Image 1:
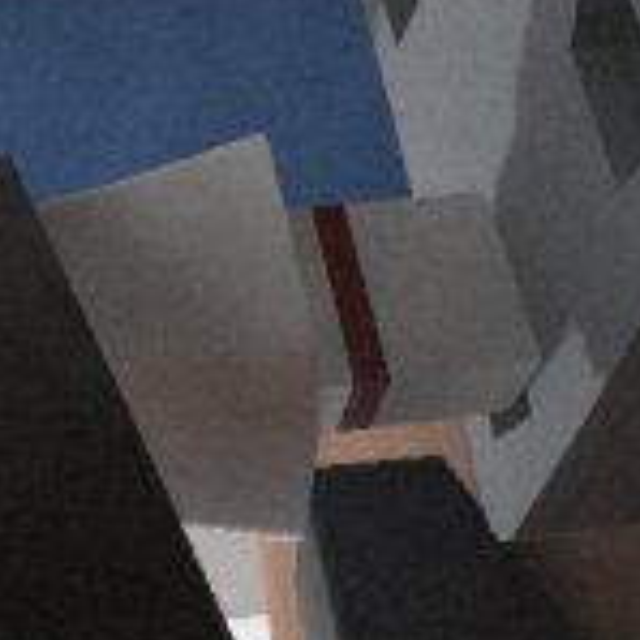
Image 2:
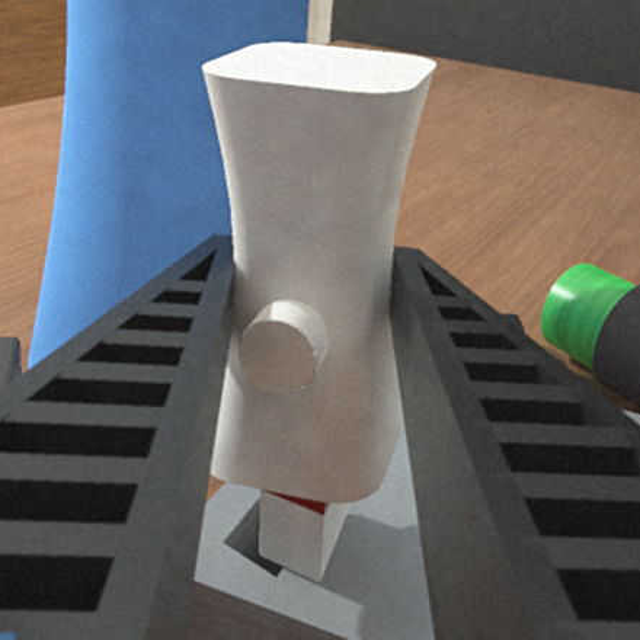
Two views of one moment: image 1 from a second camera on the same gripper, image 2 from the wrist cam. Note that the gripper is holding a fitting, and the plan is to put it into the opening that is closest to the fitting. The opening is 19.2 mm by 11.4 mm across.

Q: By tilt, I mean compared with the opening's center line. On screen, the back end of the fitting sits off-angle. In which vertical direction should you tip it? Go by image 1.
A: Up
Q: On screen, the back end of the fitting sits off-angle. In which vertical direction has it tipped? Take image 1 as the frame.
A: Down
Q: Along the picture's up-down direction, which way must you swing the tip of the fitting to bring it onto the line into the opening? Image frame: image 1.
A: Downward
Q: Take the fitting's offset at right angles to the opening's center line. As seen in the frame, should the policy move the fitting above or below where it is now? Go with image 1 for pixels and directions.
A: Below
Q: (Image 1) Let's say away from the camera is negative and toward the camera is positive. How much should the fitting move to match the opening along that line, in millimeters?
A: -5.0 mm
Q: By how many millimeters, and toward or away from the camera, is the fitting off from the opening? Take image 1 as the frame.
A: 5.0 mm toward the camera.
